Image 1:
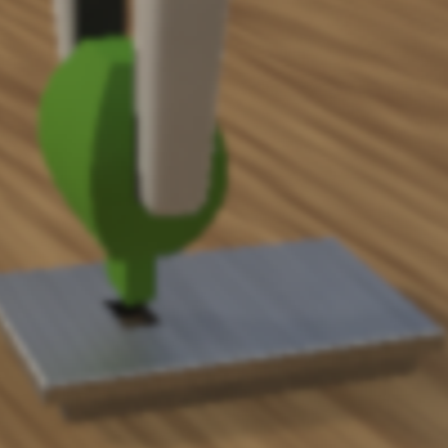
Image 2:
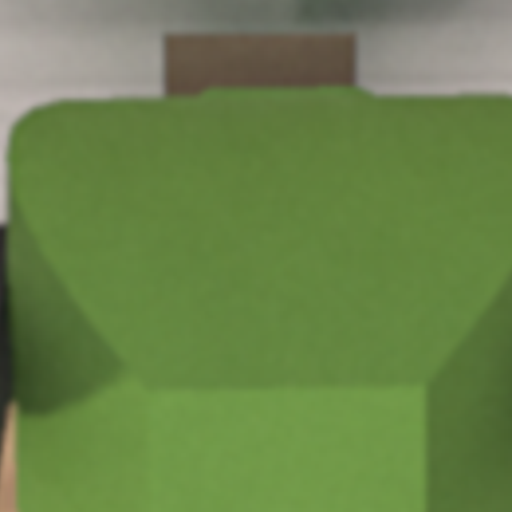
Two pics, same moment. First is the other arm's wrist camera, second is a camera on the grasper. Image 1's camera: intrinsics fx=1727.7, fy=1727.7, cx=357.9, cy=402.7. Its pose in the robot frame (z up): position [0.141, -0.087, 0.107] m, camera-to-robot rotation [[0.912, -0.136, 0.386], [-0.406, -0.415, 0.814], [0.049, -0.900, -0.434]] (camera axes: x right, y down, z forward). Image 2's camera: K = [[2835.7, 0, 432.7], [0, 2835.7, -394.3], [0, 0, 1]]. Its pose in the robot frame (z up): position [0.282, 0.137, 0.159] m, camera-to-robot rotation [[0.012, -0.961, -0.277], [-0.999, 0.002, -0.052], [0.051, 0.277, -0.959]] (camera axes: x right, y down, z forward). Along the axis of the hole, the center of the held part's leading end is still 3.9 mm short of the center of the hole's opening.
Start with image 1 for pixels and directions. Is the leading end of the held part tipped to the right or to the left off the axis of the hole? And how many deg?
0 deg
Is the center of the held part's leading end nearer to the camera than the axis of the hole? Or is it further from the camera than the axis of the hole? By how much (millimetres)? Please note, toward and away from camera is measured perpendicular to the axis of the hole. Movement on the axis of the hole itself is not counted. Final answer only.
1.6 mm nearer
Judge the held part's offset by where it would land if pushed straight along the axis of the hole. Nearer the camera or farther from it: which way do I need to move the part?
Farther from it.
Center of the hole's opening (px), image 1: [132, 312]
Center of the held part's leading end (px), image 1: [131, 292]
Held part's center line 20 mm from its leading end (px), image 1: [130, 159]
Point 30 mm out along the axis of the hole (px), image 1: [131, 113]
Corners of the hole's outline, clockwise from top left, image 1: [101, 300], [140, 296], [164, 324], [124, 329]
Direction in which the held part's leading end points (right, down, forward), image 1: [-0.05, 0.90, 0.43]
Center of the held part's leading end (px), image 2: [286, 119]
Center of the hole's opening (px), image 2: [260, 80]
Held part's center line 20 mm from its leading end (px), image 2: [286, 299]
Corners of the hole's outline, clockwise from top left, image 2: [162, 34], [357, 32], [356, 126], [164, 128]
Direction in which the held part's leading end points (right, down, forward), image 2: [-0.05, -0.28, 0.96]
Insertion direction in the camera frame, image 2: [-0.05, -0.28, 0.96]
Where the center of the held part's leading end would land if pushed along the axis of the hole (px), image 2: [286, 89]
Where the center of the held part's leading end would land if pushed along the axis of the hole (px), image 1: [131, 316]
